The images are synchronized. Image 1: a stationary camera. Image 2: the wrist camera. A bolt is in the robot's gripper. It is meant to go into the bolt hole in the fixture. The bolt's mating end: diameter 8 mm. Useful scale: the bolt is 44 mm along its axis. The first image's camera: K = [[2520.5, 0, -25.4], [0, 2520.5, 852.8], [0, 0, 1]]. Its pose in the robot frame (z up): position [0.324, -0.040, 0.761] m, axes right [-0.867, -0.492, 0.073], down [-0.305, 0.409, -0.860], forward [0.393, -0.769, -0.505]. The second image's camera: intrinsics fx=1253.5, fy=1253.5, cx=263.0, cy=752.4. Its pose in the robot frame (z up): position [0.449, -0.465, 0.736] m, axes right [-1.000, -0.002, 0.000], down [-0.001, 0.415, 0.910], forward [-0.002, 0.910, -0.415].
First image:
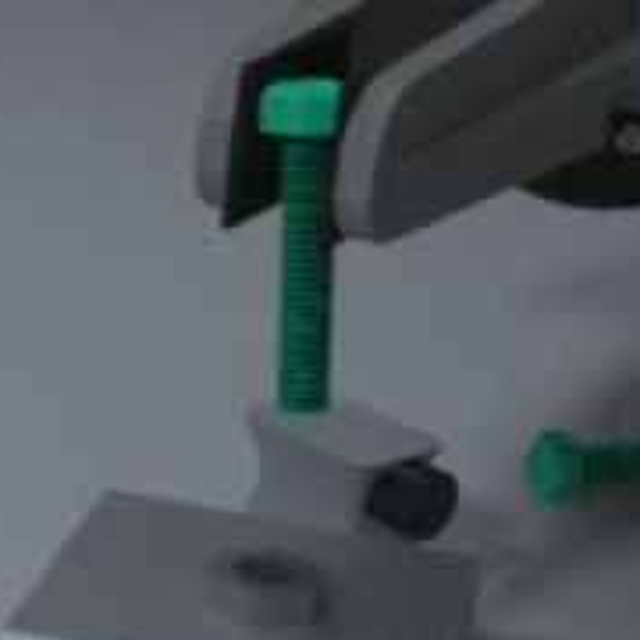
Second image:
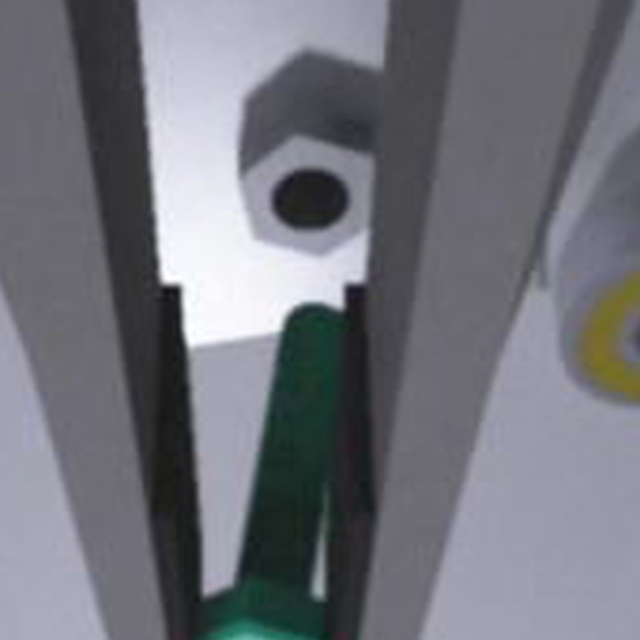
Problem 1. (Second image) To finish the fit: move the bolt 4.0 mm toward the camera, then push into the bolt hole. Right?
Not yet. That move goes the wrong way. Tilt the bolt's tail end 8 degrees right and 4 degrees away from the camera, pivoting on its tip. Shift the bolt 4.0 mm away from the camera. Then slide it straight in.
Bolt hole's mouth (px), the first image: [267, 571]
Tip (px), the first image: [302, 410]
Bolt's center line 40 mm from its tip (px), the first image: [312, 116]
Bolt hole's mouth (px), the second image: [310, 200]
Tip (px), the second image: [317, 327]
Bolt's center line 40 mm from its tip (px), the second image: [265, 636]
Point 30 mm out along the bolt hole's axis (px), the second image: [314, 401]
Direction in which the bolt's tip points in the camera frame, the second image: [0.14, -0.88, 0.46]
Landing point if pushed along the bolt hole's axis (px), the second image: [313, 172]
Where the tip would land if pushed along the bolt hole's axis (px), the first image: [280, 562]
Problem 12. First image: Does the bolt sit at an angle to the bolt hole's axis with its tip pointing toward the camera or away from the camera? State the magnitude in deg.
Toward, 6 degrees
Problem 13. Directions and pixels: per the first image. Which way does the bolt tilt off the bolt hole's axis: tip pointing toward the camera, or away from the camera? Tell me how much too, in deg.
Toward, 6 degrees
